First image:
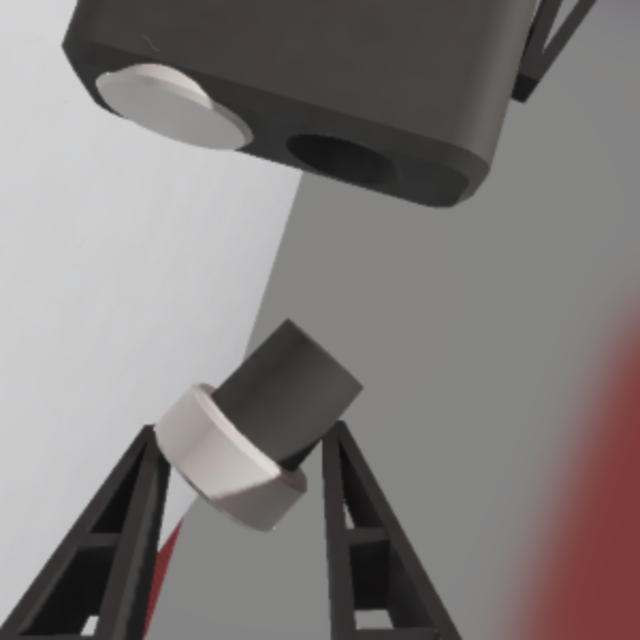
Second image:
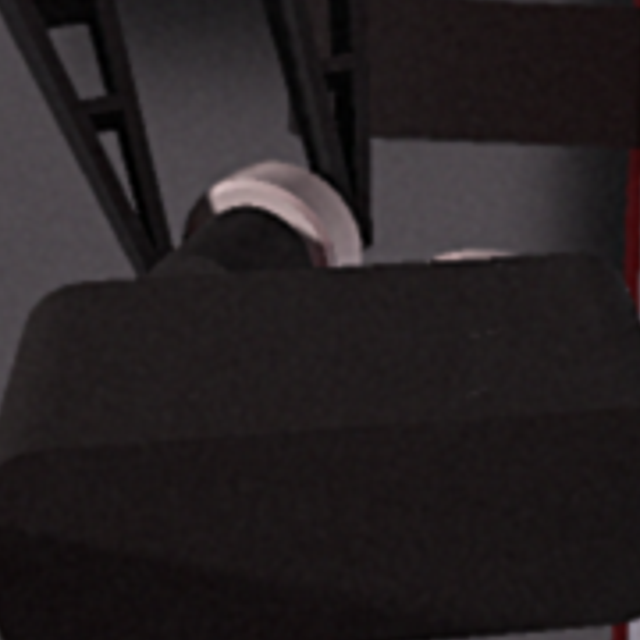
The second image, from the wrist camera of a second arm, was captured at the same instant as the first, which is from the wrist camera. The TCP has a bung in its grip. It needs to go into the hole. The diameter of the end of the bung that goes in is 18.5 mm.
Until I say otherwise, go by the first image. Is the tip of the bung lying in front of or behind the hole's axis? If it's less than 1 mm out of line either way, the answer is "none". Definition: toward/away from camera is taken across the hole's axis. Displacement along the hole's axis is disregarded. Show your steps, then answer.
The first image: tip at (325, 352), hole at (343, 160)
The second image: tip at (196, 312), hole at (229, 363)
Let g be the gap along the axis, d the offset away from the first image's camera, and s the offset to the right in the first image
s ≈ 6.2 mm
In the first image it looks 30.6 mm out along the axis: 0.95 g + 0.31 d - 0.01 s = 30.6
In the second image it looks 6.9 mm out along the axis: 0.55 g - 0.83 d - 0.12 s = 6.9
Solving: g = 29.0 mm, d = 10.0 mm
So: Behind
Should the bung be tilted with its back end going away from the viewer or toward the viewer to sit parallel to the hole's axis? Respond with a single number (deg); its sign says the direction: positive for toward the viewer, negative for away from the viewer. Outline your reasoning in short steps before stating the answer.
If it were straight, the bung would be seen about 85° from end-on
It's seen about 92° from end-on
Its back end leans 92 - 85 = 7° away from the viewer, so its tip points toward the viewer
So: 7
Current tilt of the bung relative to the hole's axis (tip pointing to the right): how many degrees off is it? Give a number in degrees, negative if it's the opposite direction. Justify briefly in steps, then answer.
Tip at (325, 352)
20 mm back along its center line: (243, 442)
If it were straight, that would be at (290, 471)
The difference has a component of 52.9 px to the left
At about 6.14 px/mm, that's 52.9 / 6.14 = 8.6 mm
Its back end leans asin(8.6 / 20) = 25° that way, so its tip points to the right
So: 25
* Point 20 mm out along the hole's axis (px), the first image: (307, 280)
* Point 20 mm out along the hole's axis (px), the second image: (233, 277)
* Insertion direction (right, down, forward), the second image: [0.13, 0.47, -0.87]
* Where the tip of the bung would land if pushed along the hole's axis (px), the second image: (185, 439)
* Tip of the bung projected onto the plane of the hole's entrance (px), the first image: (374, 189)
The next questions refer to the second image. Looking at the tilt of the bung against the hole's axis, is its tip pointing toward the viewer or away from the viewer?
Toward
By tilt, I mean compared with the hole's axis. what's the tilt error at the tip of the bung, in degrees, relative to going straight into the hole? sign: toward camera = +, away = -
+3°
